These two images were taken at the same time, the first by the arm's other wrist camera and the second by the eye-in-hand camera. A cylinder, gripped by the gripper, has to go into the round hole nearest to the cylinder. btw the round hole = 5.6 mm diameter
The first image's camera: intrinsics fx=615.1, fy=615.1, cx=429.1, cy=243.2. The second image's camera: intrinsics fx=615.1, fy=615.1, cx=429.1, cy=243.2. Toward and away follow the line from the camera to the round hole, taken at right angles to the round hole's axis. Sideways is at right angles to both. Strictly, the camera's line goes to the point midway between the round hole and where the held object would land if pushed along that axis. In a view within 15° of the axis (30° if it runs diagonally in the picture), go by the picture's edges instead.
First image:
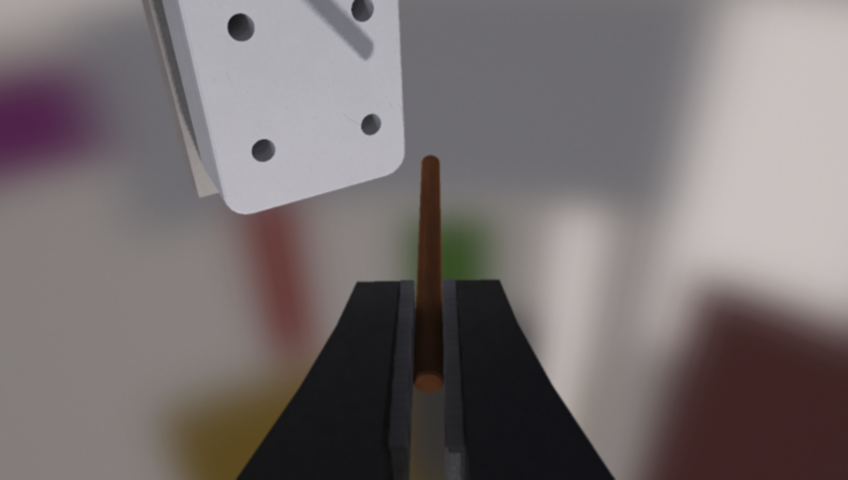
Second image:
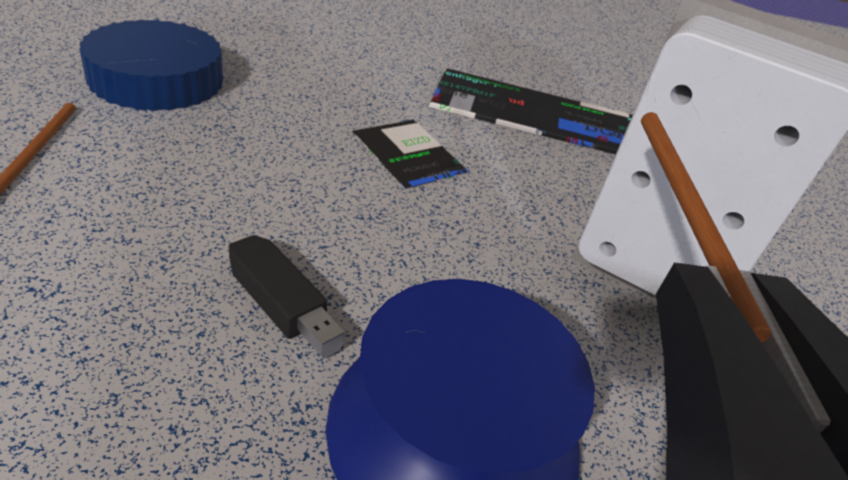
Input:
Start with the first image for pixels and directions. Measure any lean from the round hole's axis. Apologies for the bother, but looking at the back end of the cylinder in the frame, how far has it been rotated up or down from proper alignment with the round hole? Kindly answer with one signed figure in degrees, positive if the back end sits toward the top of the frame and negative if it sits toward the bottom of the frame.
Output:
-21°

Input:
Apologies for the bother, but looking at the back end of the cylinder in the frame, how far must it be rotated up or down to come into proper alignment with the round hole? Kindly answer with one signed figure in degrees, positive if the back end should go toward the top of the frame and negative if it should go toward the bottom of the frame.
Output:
+21°

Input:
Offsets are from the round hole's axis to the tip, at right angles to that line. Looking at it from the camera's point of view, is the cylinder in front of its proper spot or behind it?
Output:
behind

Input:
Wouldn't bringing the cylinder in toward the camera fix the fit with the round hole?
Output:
Yes

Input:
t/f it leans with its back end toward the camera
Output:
true
